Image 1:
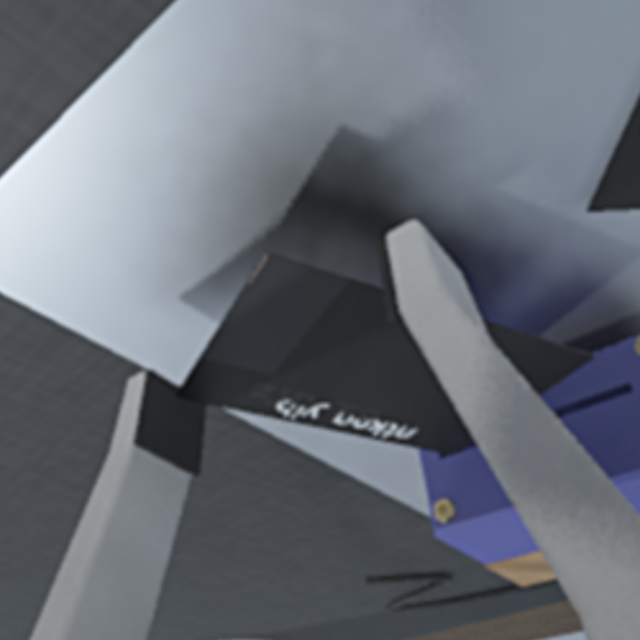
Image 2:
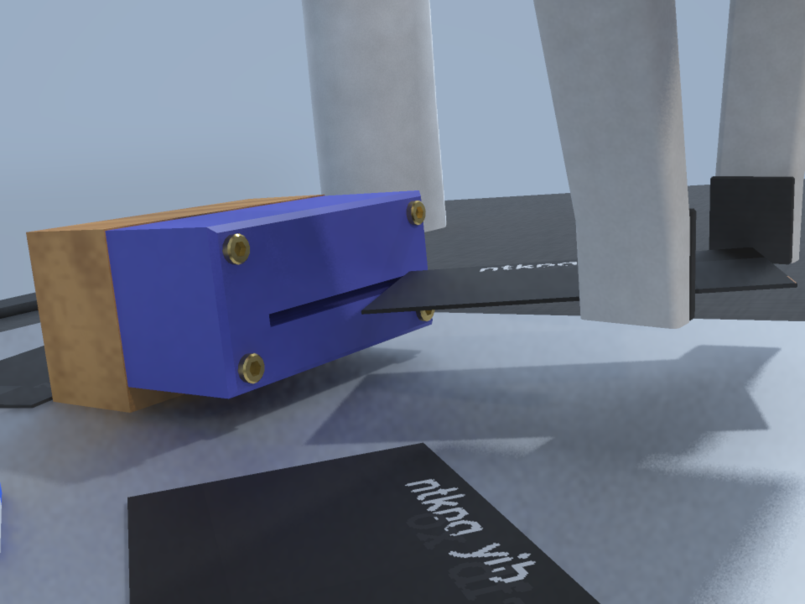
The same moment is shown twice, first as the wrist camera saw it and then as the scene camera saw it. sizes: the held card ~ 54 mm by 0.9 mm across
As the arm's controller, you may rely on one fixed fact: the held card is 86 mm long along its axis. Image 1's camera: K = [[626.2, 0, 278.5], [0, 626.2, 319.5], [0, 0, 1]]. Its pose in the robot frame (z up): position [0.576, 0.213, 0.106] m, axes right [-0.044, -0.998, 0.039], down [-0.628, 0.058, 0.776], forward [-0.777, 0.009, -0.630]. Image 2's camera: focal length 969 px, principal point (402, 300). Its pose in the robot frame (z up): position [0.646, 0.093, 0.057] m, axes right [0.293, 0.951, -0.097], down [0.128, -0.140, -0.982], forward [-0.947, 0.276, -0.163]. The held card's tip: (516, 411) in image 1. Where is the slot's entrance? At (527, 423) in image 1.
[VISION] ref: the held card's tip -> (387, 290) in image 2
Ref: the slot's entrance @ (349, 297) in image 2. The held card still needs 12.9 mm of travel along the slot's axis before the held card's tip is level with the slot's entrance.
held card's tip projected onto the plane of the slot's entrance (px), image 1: (534, 428)

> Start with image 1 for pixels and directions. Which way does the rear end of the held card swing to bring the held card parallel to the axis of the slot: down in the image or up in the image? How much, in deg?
up, 1°

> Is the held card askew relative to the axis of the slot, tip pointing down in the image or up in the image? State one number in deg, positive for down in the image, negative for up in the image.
-1
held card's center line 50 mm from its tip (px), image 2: (603, 276)

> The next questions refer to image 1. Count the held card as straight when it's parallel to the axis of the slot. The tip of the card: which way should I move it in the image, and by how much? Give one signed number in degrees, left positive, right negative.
25°

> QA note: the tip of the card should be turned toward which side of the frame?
Left
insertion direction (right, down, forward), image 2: [-0.80, -0.02, 0.60]
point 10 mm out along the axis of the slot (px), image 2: (382, 298)
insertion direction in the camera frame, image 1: [0.63, 0.47, 0.62]
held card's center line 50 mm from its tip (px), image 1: (355, 370)
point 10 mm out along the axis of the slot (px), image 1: (514, 409)

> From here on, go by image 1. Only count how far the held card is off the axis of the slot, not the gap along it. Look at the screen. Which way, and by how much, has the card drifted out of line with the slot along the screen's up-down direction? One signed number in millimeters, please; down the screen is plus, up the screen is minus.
+2 mm
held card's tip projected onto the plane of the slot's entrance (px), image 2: (345, 289)
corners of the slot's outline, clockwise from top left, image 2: (268, 314), (416, 272), (417, 283), (270, 327)
